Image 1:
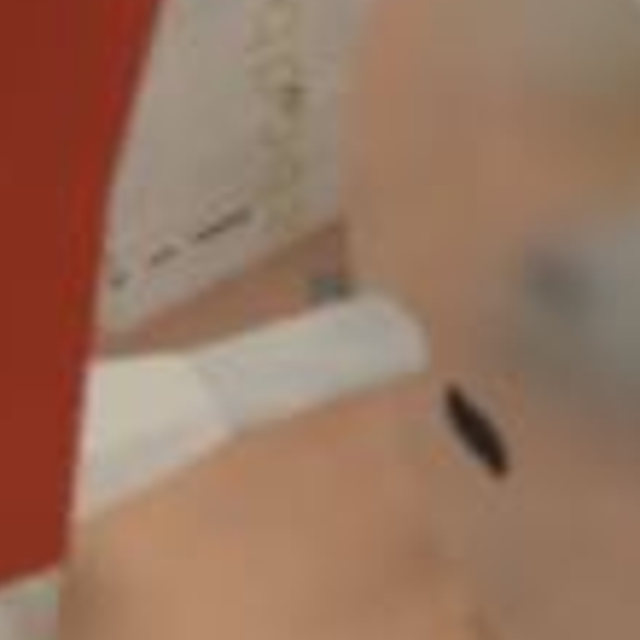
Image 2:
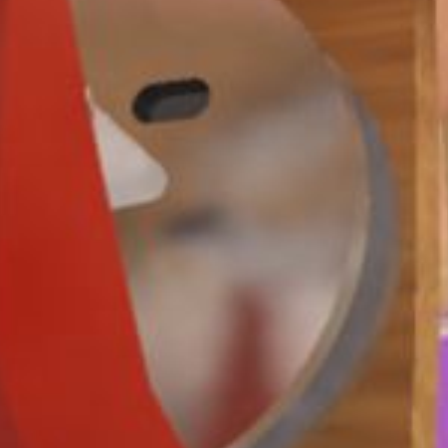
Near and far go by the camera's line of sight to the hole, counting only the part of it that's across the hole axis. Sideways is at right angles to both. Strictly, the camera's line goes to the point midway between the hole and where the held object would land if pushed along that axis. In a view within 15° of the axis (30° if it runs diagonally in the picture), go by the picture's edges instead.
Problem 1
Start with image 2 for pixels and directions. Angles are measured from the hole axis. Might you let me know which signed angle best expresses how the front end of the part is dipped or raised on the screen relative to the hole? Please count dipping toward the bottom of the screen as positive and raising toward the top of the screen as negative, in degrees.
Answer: +5.8°
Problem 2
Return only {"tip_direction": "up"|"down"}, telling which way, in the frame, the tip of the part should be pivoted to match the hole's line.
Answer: {"tip_direction": "up"}
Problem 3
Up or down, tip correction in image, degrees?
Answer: Up 5.8°
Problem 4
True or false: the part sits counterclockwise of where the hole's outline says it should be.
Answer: True.
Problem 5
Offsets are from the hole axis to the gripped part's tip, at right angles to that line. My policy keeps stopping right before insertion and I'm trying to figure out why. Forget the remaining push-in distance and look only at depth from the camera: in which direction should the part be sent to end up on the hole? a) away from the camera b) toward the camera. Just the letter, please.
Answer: a
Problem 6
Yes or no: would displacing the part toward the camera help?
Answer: No
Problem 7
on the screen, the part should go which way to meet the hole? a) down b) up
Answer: b
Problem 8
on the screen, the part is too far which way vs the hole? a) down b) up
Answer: a
